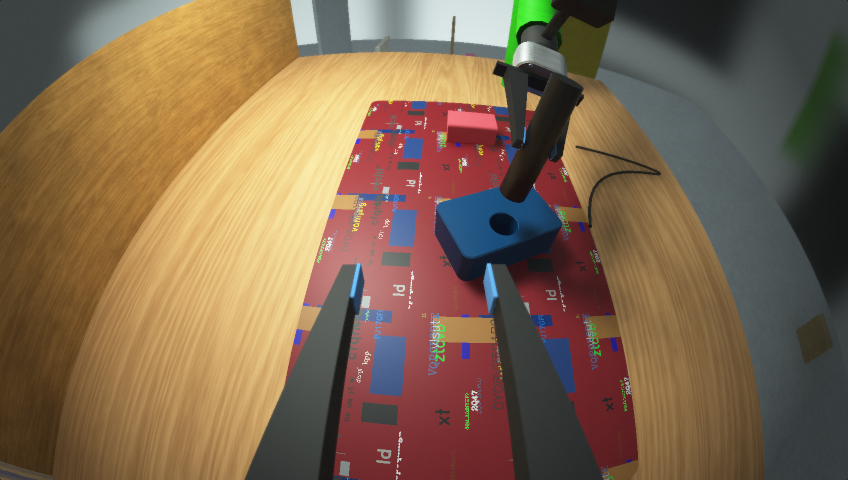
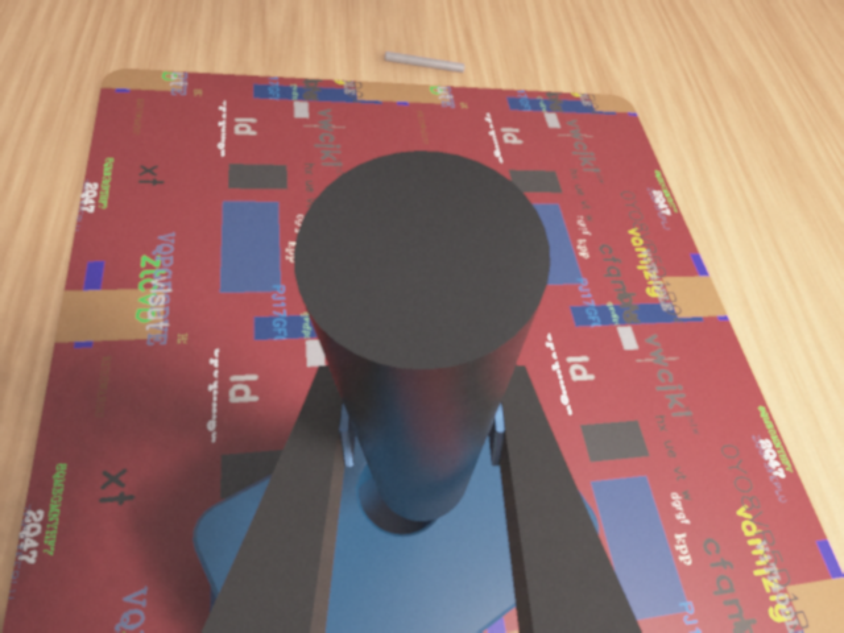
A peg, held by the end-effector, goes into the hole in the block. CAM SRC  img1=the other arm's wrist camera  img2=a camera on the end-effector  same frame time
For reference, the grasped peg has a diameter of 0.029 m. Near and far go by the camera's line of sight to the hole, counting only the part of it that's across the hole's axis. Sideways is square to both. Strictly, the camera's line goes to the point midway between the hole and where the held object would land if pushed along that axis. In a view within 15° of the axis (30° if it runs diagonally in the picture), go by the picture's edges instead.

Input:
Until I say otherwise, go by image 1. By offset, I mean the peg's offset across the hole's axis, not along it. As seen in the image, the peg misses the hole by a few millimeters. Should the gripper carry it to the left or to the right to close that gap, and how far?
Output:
To the right, 1.3 mm

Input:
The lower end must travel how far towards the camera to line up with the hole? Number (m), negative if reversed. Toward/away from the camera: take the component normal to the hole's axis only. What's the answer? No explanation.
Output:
0.0048

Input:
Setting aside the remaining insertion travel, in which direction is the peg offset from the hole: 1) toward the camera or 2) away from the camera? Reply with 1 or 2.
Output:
2

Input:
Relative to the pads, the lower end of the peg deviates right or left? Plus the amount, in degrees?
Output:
0°

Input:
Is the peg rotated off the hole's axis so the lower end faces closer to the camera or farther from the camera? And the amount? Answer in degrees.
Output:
6° closer

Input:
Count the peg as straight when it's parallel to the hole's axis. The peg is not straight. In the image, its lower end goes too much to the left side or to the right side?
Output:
left

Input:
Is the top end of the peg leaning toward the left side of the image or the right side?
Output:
Right side
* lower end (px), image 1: [512, 192]
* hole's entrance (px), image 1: [504, 223]
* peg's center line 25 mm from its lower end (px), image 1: [522, 173]
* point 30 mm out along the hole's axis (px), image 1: [510, 204]
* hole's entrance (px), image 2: [401, 488]
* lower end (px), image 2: [421, 471]
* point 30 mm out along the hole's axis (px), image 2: [415, 465]
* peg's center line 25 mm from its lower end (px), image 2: [421, 452]
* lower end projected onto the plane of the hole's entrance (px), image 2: [402, 501]
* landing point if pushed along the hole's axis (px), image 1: [504, 220]

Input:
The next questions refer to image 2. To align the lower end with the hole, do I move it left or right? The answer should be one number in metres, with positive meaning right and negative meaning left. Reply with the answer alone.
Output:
-0.0002
